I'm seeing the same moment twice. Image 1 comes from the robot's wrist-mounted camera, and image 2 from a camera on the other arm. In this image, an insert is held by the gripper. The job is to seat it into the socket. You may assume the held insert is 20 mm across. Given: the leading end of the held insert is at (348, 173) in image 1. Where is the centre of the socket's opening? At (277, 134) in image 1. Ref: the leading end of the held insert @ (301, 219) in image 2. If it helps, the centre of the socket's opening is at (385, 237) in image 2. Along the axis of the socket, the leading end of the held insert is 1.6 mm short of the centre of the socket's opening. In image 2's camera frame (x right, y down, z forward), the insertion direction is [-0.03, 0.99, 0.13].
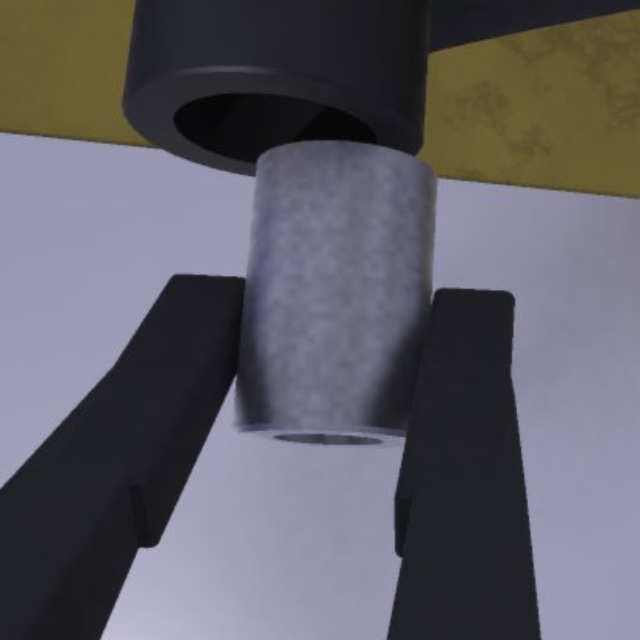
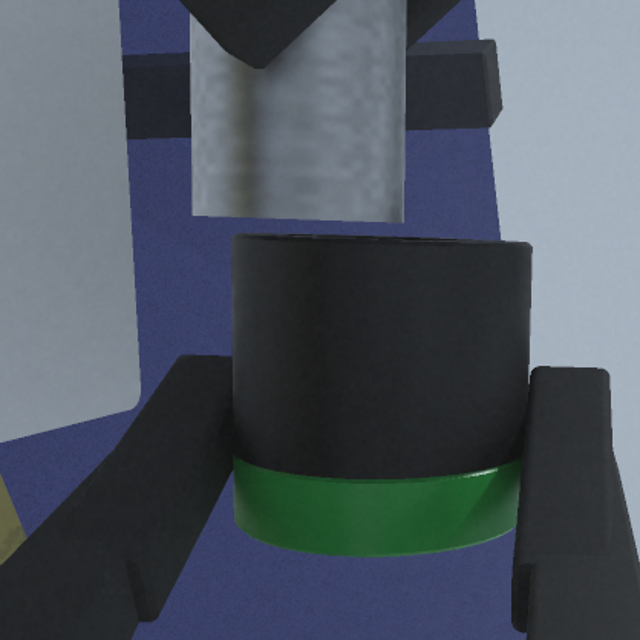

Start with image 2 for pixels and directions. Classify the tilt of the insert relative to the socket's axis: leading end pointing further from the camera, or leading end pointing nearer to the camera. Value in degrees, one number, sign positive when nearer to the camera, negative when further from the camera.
0
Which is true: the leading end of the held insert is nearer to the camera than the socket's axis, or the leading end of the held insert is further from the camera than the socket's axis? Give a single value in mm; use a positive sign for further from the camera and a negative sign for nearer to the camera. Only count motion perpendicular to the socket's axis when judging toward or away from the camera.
-5
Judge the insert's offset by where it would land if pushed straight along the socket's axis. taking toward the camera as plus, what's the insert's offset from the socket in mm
+5 mm
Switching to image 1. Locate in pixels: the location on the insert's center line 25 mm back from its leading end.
(332, 396)
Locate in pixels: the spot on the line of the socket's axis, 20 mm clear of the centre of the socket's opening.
(260, 319)
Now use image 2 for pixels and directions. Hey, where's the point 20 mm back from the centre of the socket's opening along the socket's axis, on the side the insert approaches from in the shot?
(387, 41)
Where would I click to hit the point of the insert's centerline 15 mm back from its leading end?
(300, 62)
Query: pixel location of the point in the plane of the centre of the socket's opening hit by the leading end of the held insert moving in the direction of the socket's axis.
(301, 235)
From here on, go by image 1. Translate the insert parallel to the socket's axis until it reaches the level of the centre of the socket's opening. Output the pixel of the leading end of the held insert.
(349, 160)
